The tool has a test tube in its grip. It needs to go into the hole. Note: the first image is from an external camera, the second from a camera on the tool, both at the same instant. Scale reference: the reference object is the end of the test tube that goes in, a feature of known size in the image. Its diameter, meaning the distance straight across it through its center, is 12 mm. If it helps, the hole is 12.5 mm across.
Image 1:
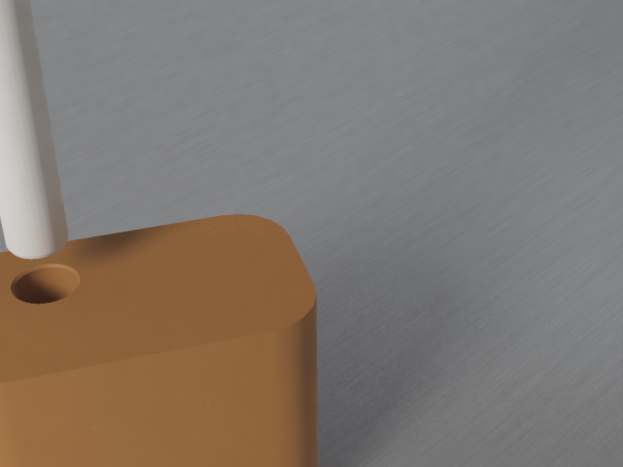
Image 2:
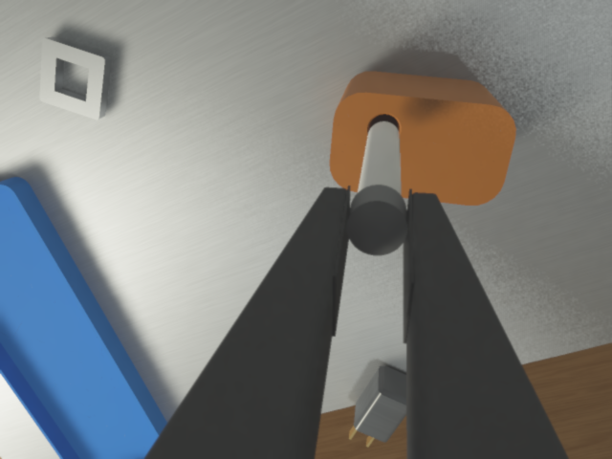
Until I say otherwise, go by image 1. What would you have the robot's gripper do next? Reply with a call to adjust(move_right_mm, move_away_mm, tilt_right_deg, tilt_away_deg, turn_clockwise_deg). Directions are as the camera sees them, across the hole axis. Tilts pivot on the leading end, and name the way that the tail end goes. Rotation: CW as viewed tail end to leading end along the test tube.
adjust(0.0, 0.2, 0, 0, 0)
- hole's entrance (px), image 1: (45,283)
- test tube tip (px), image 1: (38,243)
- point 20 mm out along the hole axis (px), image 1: (30,198)
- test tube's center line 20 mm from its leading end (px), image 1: (21,153)
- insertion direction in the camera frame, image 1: [0.01, 0.83, 0.55]
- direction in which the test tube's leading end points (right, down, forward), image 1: [0.02, 0.83, 0.55]
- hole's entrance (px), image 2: (384,129)
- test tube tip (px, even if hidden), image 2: (383,136)
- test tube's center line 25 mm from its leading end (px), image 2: (382,155)
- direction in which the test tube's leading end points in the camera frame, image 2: [0.15, -0.42, 0.89]
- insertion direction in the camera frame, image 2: [0.15, -0.42, 0.89]
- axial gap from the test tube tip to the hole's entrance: 9.7 mm
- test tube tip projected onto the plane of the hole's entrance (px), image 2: (384,130)
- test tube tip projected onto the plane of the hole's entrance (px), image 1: (45,283)

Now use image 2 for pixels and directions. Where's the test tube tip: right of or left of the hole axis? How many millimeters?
0.0 mm
